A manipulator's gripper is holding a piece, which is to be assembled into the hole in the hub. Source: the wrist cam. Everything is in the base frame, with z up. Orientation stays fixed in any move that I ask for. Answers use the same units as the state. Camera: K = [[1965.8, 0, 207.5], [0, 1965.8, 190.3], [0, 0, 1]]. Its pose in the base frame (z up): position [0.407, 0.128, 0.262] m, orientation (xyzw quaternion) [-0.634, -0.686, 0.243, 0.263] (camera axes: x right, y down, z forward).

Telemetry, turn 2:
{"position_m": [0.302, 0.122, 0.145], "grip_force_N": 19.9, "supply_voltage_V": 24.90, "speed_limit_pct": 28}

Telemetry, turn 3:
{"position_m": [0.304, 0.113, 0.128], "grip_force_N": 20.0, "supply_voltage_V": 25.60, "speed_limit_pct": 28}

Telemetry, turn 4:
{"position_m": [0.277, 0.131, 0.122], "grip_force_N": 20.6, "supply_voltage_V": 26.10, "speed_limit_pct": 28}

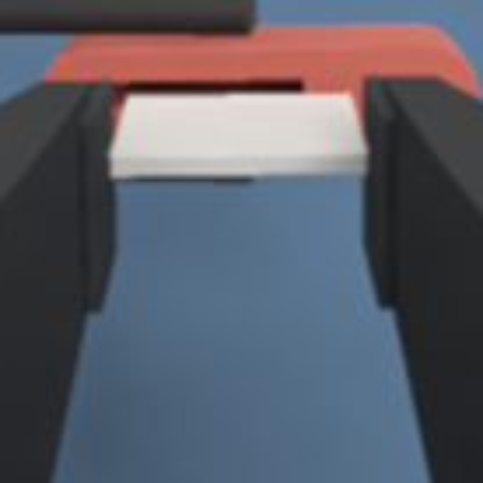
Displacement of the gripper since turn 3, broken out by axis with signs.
[-0.027, 0.018, -0.006]
